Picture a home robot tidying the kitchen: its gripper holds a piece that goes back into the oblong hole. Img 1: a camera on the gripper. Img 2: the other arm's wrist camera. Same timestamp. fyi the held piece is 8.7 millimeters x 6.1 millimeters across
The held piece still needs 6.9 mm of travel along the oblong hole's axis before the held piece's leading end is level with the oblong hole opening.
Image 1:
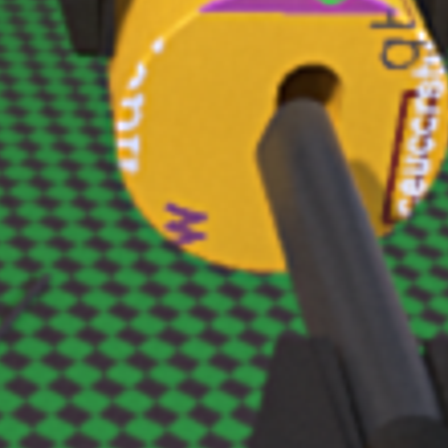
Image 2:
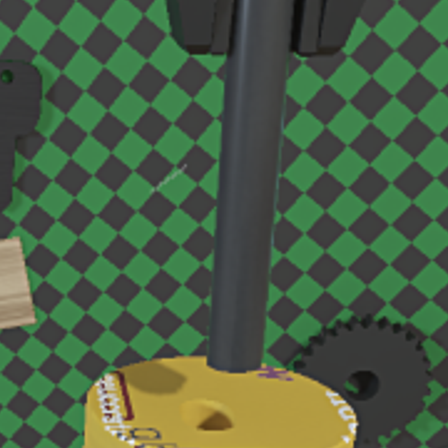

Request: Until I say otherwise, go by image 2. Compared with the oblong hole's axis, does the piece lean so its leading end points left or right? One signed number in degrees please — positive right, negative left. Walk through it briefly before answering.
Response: Leading end at (234, 360)
30 mm back along its center line: (255, 81)
If it were straight, that would be at (269, 82)
The difference has a component of 13.1 px left
At about 10.12 px/mm, that's 13.1 / 10.12 = 1.3 mm
Its back end leans asin(1.3 / 30) = 2° that way, so its leading end points right
Answer: +2

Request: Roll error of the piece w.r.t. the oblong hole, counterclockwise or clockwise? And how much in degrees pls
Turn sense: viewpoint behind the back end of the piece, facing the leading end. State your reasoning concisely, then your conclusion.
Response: Across its leading end, its midline runs from (207, 357) to (262, 362)
Matched to the oblong hole, that would run from (207, 360) to (261, 359)
So it's rolled about 17° clockwise
Answer: clockwise, 17°
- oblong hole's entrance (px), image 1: (308, 105)
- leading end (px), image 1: (293, 141)
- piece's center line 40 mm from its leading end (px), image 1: (390, 431)
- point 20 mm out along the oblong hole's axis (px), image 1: (343, 218)
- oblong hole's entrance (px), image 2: (207, 414)
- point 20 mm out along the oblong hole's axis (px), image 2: (226, 246)
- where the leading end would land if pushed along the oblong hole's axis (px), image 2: (227, 415)
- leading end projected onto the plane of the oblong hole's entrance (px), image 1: (282, 104)
